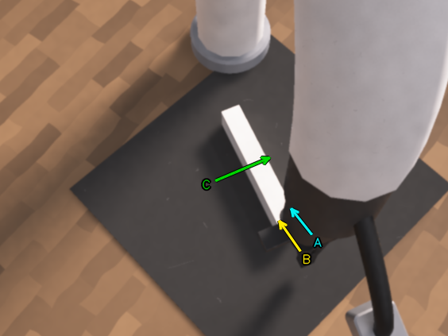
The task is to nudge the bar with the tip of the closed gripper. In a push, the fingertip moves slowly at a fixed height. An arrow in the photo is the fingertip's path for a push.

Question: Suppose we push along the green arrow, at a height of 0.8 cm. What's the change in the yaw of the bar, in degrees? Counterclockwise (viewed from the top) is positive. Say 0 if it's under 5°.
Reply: -27
